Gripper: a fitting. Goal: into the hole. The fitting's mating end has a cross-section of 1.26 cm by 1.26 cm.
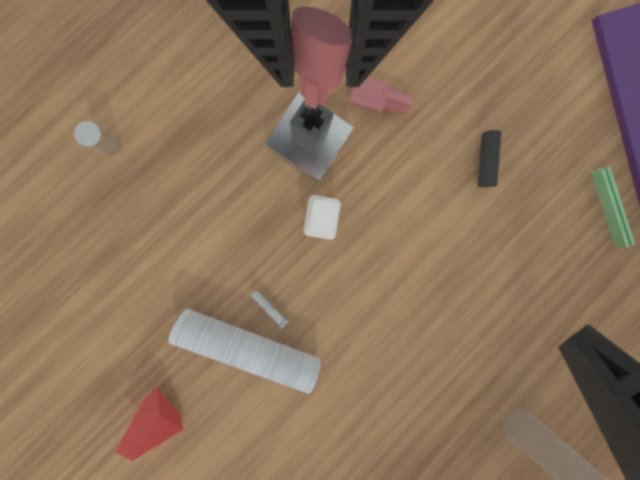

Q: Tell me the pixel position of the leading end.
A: (314, 97)
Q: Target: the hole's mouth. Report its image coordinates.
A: (312, 118)
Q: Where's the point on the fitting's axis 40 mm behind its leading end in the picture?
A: (321, 33)
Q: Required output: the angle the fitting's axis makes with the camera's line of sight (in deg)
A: 27.9°
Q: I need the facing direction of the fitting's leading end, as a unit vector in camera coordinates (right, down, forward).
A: [-0.08, 0.00, 1.00]
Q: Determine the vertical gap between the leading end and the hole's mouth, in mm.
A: 27.4 mm
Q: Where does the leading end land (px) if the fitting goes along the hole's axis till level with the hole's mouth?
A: (311, 120)
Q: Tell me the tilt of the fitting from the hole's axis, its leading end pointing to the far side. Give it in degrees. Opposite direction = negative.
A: -2.2
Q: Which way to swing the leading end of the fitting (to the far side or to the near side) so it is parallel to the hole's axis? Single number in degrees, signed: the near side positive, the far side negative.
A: -2.2
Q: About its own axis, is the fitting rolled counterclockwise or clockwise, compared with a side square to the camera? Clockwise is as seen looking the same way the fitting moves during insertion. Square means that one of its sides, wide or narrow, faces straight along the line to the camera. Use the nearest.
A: Clockwise
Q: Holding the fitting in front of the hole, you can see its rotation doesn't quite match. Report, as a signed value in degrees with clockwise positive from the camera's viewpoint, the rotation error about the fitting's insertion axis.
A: -11.2 degrees
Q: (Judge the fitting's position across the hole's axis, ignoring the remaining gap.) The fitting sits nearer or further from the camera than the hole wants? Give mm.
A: Nearer, 1.5 mm.
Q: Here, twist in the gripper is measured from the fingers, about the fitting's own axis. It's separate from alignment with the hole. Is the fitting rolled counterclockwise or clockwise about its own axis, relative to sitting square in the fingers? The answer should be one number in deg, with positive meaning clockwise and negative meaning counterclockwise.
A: 21.3
